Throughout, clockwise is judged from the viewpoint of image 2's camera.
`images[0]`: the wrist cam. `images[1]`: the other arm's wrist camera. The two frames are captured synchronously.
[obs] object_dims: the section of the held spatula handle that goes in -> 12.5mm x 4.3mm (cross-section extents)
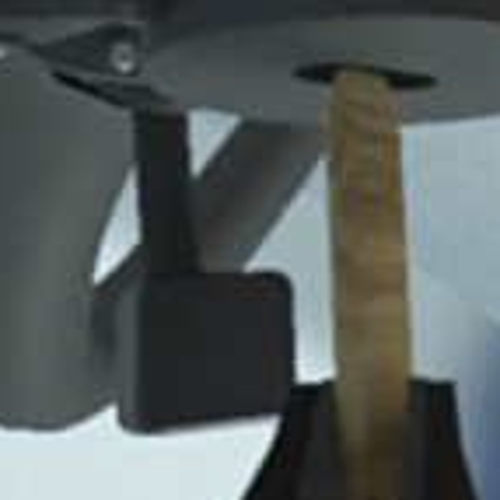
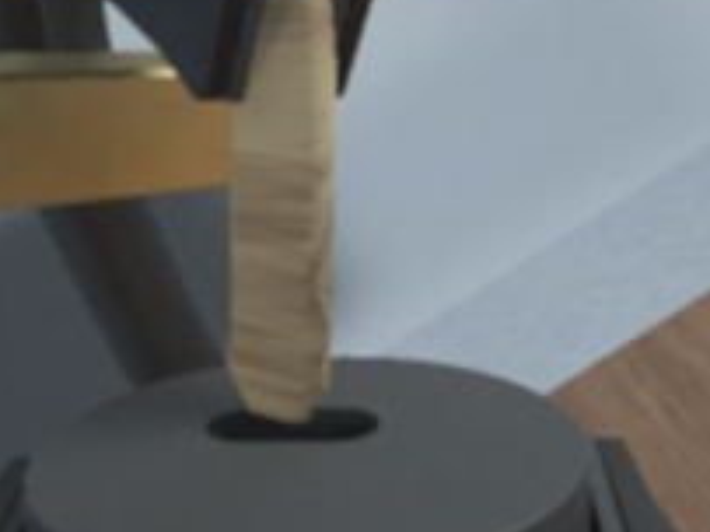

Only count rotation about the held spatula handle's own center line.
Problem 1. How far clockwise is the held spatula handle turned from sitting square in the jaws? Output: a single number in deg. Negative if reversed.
-26
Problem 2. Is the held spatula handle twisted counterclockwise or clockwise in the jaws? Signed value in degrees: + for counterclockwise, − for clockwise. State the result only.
26
